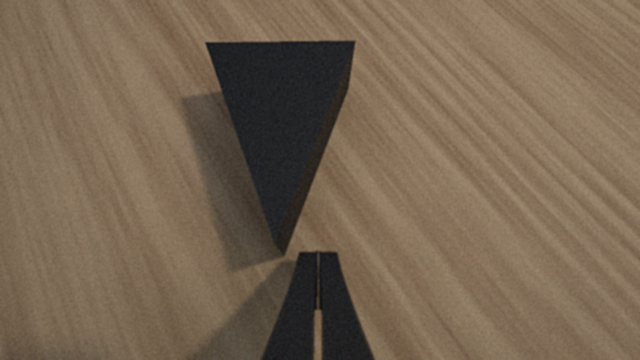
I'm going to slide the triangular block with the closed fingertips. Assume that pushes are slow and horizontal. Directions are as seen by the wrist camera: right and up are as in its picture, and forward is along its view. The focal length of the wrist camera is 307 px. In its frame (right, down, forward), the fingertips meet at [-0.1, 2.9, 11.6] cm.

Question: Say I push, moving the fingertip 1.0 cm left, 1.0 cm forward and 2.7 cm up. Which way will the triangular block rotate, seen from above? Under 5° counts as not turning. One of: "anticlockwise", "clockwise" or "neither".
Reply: clockwise
